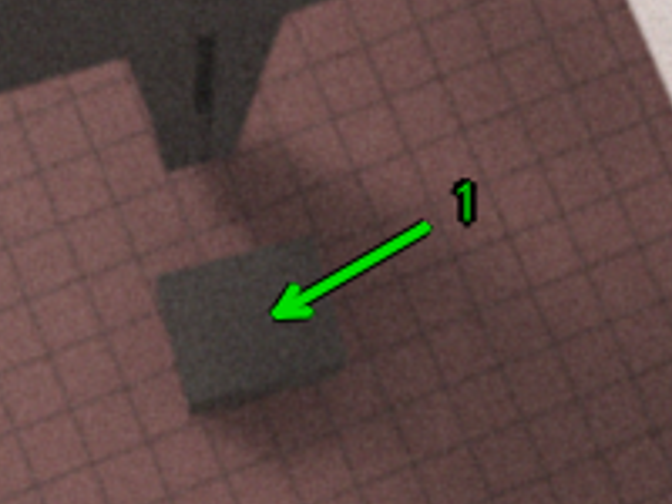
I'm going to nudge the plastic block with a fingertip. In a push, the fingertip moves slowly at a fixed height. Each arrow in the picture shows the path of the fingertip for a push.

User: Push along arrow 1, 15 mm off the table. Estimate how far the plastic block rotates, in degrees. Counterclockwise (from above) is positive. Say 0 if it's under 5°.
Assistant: 0
